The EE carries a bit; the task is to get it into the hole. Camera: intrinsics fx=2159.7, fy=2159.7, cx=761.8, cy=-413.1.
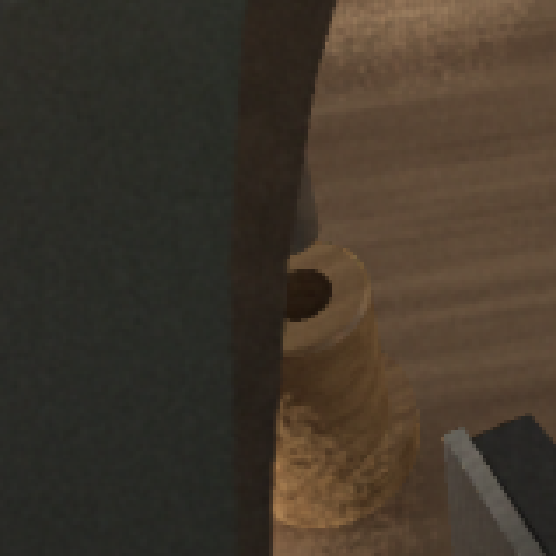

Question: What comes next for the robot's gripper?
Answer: It's lined up and straight, so guide it straight in.
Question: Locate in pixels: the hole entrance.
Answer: (300, 294)
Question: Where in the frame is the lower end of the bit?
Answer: (290, 235)
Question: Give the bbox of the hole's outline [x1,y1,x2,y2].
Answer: [269, 268, 332, 321]
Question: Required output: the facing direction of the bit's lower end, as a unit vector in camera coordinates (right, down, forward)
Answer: [0.00, 0.82, 0.57]
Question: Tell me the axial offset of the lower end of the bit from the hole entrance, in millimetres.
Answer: 7 mm
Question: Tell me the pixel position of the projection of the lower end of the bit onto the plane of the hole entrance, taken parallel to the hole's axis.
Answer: (301, 293)
